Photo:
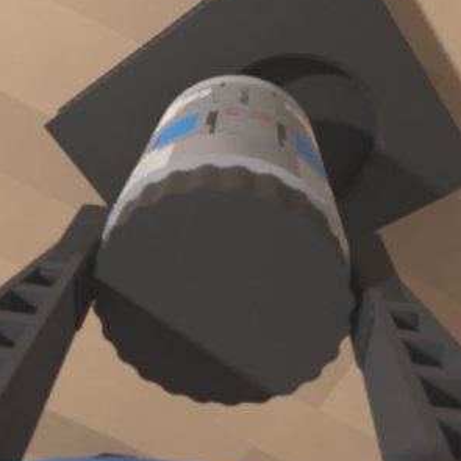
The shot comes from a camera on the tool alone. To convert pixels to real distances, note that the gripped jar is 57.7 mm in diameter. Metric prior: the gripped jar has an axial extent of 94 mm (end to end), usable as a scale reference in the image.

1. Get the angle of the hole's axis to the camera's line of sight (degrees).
19.8°
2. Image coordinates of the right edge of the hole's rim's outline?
(379,136)
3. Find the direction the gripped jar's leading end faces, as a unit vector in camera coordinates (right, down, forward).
[0.16, -0.38, 0.91]
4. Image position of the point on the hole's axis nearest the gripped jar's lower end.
(293,158)
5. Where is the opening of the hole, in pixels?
(290,142)
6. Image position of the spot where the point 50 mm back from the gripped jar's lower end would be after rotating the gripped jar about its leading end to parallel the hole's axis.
(228,212)
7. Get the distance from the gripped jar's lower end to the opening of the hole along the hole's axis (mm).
17 mm
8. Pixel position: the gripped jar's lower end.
(233,151)
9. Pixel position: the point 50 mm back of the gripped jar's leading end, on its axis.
(227,212)
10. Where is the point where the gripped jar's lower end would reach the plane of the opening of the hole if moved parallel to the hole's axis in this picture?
(234,136)
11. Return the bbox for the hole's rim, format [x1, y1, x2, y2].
[206, 58, 378, 217]
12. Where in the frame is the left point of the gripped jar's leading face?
(162,156)
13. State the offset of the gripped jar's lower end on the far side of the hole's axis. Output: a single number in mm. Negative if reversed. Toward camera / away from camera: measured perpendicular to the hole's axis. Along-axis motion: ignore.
-4
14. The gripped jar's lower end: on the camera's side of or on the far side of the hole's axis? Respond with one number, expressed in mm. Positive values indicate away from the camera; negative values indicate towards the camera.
-4
